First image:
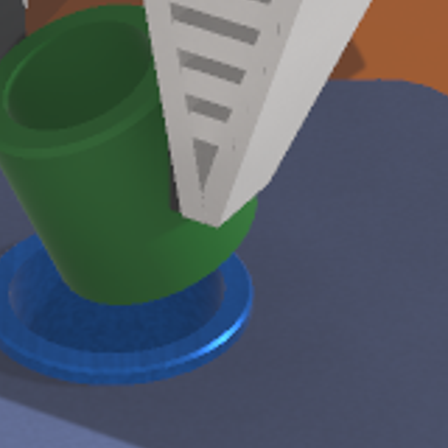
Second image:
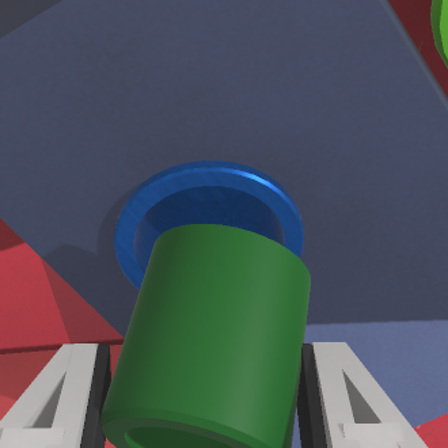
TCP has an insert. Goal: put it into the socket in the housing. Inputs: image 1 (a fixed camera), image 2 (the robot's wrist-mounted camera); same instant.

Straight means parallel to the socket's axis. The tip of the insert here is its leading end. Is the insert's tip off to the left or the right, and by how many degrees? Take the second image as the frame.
The right, 13°
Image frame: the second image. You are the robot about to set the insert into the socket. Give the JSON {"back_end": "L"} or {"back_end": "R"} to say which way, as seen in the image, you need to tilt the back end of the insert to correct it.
{"back_end": "R"}
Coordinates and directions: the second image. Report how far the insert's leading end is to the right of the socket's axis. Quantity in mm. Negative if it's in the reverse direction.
3.0
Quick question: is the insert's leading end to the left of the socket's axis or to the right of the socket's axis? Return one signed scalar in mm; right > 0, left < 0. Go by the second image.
3.0
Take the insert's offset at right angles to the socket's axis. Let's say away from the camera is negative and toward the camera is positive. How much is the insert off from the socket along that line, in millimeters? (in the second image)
+3.1 mm
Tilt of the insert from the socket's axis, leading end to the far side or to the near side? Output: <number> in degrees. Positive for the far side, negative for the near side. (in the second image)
-17
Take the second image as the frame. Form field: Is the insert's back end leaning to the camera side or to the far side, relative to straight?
The back end leans 17° to the far side.
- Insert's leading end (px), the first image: [156, 226]
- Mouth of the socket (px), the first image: [117, 289]
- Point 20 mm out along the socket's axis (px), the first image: [111, 124]
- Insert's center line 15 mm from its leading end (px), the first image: [101, 120]
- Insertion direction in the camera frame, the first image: [-0.01, 0.83, 0.56]
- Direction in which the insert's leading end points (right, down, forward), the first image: [0.32, 0.70, 0.64]
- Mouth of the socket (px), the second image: [209, 245]
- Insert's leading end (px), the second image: [231, 268]
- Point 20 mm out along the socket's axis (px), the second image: [207, 377]
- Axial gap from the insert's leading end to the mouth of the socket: 7.0 mm
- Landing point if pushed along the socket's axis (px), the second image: [230, 228]
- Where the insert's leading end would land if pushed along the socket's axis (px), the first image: [157, 282]
